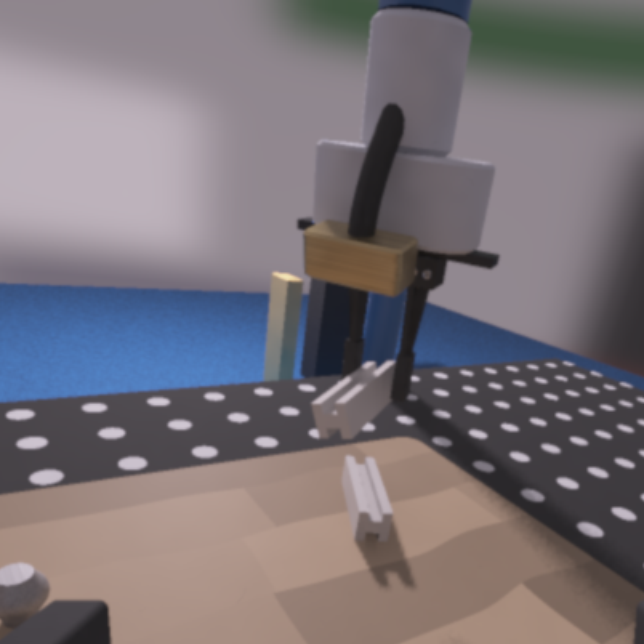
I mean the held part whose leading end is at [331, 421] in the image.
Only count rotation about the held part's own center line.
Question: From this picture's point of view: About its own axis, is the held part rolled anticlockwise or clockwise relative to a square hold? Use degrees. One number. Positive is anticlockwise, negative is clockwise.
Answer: 18
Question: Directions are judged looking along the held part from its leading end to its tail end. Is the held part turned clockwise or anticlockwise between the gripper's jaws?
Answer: Anticlockwise
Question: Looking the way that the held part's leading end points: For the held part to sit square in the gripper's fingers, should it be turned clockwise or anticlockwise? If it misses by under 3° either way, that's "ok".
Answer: Anticlockwise
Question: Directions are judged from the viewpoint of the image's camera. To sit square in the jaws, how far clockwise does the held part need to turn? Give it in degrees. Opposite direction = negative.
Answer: 18
